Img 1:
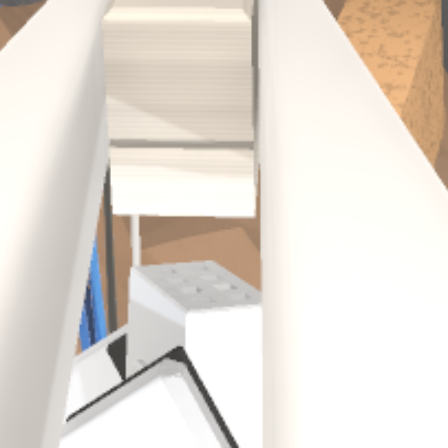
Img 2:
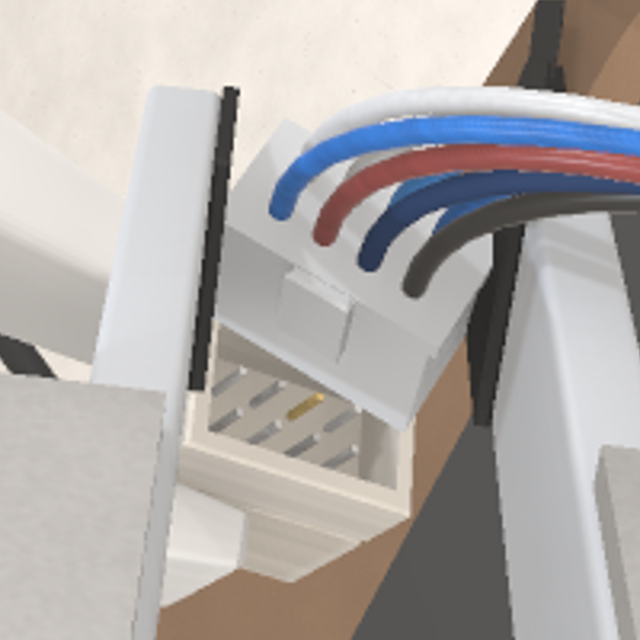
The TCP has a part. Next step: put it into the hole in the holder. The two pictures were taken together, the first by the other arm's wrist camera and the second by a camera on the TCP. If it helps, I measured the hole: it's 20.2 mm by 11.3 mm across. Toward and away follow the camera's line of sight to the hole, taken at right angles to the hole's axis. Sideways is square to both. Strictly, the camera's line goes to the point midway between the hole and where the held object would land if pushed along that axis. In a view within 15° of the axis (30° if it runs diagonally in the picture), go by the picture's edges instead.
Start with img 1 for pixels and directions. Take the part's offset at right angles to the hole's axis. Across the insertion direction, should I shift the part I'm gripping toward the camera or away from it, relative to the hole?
I should shift it away from the camera.
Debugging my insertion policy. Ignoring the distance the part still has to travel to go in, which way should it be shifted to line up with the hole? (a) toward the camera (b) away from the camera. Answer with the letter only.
b
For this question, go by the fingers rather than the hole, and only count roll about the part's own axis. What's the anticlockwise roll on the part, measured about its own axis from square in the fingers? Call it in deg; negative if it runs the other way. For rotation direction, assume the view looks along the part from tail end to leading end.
-26
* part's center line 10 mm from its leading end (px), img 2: (348, 277)
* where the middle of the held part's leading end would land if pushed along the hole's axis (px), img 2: (261, 381)
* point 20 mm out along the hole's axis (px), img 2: (422, 327)
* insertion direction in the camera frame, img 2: [-0.46, 0.48, 0.75]
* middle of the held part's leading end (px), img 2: (337, 328)
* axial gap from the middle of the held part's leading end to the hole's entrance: 13.8 mm
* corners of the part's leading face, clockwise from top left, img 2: (274, 227), (464, 338), (403, 434), (210, 318)
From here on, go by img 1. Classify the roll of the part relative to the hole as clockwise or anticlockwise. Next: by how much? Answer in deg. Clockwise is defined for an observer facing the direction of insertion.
clockwise, 26°
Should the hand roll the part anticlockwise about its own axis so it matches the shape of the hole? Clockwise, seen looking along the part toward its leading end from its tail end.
yes
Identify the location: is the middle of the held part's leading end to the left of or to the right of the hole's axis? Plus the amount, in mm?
right, 0.2 mm
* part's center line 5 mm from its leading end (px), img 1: (199, 329)
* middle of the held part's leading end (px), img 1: (201, 283)
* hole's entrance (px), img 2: (307, 404)
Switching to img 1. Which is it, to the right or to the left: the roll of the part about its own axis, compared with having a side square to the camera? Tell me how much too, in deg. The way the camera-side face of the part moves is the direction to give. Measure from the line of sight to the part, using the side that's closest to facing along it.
right, 21°
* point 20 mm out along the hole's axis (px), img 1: (200, 298)
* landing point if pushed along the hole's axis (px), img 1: (197, 179)
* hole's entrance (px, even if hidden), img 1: (195, 153)
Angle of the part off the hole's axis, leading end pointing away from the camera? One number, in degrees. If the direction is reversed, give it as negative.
25
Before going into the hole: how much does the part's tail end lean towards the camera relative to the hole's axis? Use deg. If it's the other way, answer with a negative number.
25
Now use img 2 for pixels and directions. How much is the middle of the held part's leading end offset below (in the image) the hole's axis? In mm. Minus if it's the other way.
-4.2
